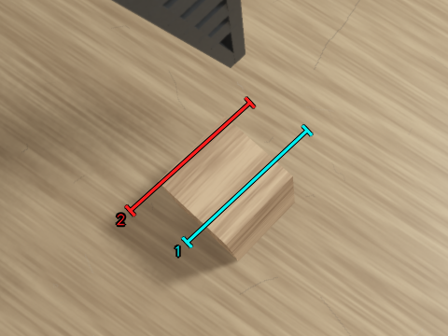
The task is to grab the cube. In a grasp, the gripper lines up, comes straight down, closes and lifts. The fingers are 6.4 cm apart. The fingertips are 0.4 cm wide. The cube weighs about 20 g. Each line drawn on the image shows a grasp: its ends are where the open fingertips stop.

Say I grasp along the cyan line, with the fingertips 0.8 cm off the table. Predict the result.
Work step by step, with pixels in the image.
Open fingertips: (187, 242) and (307, 130)
Way in: clear.
The fingers overlap it by 2.4 cm from their tips.
Width at the pads: 3.2 cm
Once gripped, the pads press on it head-on.
Weight: about 20 g
Center of mass: (232, 192), 0.0 cm horizontally from the middle of where it's gripped
The pads can hold that.
Answer: It's held firmly, and lifts cleanly.
